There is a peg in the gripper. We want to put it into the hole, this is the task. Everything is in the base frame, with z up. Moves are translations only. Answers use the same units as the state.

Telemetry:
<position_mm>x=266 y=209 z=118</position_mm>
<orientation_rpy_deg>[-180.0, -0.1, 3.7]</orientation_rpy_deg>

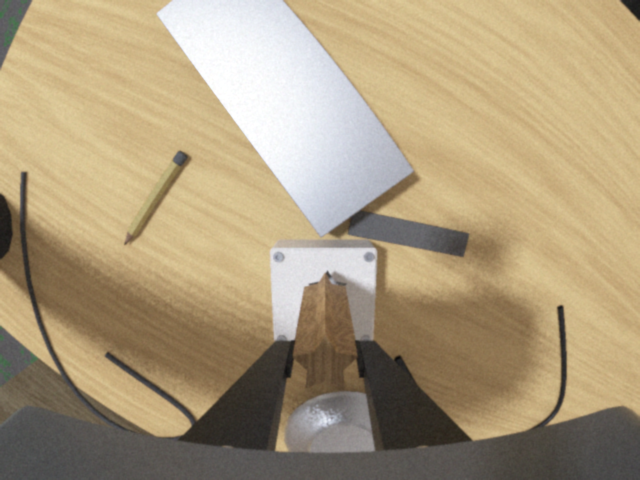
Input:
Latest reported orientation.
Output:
[-180.0, -0.1, 3.7]
